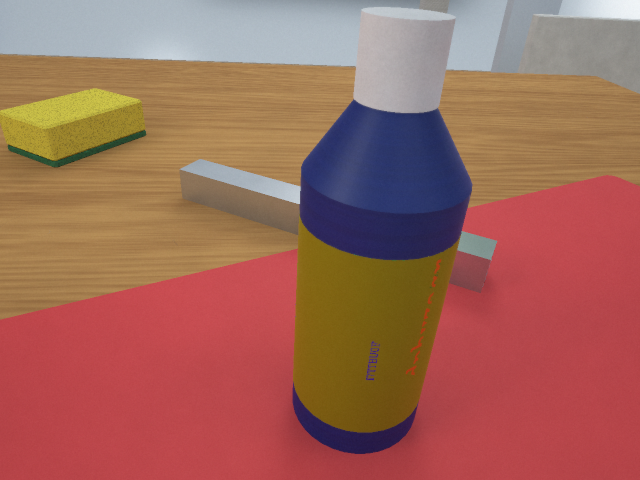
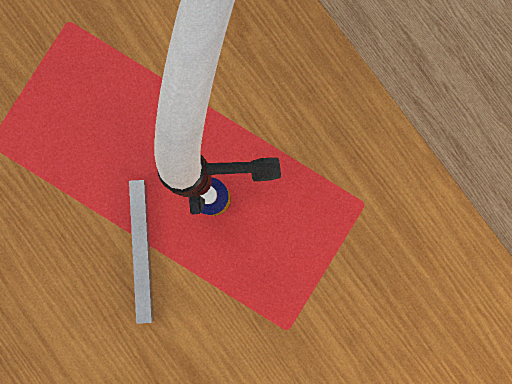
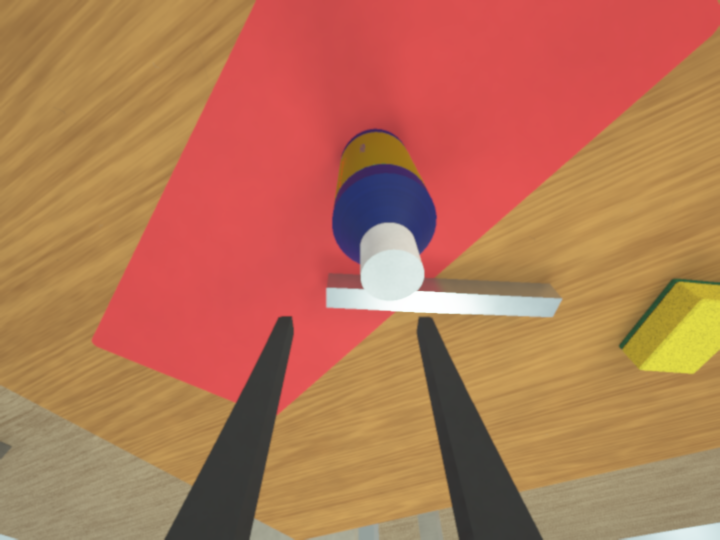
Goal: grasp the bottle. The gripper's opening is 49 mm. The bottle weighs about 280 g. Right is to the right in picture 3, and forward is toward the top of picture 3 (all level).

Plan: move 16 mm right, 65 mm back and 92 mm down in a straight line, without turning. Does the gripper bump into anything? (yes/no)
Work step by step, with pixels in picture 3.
Path of the gripper's tip: (355, 323) to (377, 301)
Height above the table: 195 mm to 103 mm
Nothing is in the way.
Answer: no
